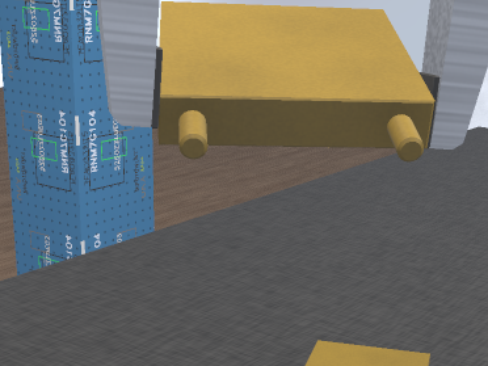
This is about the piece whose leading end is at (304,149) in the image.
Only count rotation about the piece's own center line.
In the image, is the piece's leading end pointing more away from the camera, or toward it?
Toward
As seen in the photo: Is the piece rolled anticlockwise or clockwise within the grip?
Anticlockwise
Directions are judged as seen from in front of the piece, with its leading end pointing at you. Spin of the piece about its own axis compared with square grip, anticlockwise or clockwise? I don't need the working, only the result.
Anticlockwise
